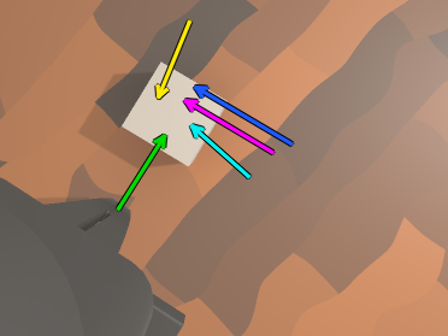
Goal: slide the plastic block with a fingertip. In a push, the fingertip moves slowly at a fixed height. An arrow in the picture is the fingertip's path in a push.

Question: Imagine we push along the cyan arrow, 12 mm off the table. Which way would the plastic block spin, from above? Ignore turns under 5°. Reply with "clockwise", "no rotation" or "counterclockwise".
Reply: no rotation
